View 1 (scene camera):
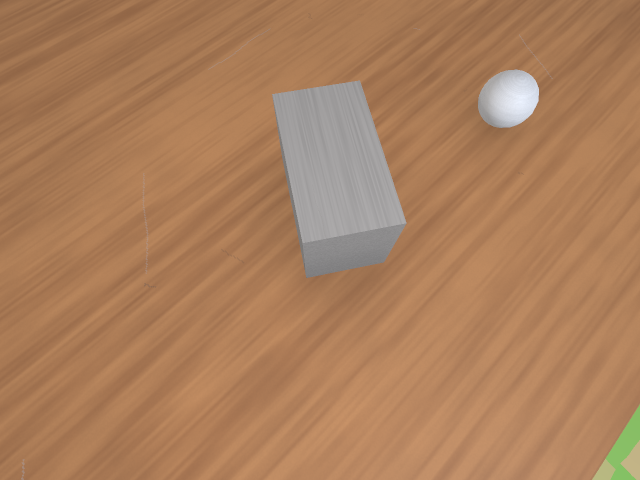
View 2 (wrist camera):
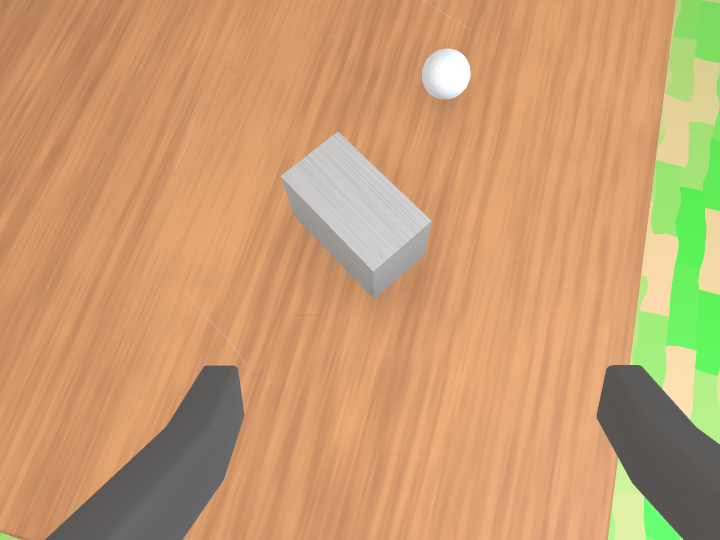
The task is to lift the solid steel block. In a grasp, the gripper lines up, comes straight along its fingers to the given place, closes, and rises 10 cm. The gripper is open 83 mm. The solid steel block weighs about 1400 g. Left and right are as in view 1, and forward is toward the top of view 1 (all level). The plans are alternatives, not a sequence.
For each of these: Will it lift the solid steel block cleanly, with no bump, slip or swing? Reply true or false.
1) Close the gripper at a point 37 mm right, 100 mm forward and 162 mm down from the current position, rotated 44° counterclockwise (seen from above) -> false
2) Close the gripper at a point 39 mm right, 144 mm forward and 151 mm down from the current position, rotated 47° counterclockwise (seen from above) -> false
